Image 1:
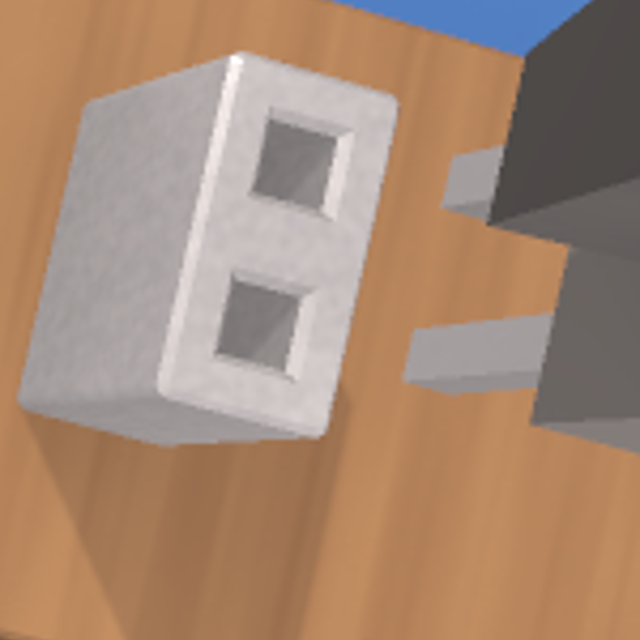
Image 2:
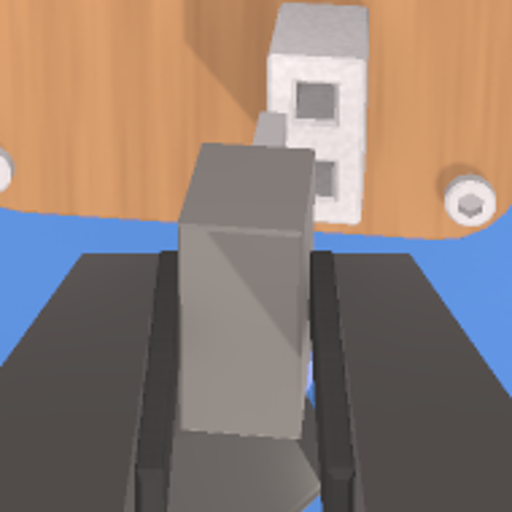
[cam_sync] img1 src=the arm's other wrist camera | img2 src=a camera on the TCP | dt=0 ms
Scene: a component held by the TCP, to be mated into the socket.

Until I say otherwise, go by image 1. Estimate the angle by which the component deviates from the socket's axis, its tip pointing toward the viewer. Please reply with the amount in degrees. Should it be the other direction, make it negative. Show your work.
If it were straight, the component would be seen about 40° from end-on
It's seen about 40° from end-on
Its rear end leans 40 - 40 = 0°
Answer: 0

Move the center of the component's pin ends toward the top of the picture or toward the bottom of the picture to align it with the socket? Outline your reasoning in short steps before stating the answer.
Tip at (451, 275), socket at (284, 244)
Gap along the axis ≈ 7.5 mm
Pushed straight in, it lands at (335, 292)
Its miss has a component of 56.5 px toward the bottom of the picture
Scale that way ≈ 20.72 px/mm
Offset = 56.5 / 20.72 = 2.7 mm
Answer: Up

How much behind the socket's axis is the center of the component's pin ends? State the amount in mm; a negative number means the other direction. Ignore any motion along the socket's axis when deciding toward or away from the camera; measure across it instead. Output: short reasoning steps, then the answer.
Image 1: tip at (451, 275), socket at (284, 244)
Image 2: tip at (273, 165), socket at (314, 142)
Let g be the gap along the axis, d the offset away from image 1's camera, and s the offset downward in image 1
s ≈ 2.7 mm
In image 1 it looks 6.2 mm out along the axis: 0.59 g + 0.8 d - 0.02 s = 6.2
In image 2 it looks -3.3 mm across the axis (right is positive): -0.87 d - 0.5 s = -3.3
Solving: g = 7.6 mm, d = 2.2 mm
Answer: 2.2
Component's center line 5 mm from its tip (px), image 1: (538, 262)
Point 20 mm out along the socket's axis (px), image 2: (296, 267)
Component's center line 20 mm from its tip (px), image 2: (245, 303)
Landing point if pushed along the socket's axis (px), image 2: (281, 125)

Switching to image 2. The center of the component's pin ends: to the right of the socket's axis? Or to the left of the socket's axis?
Left
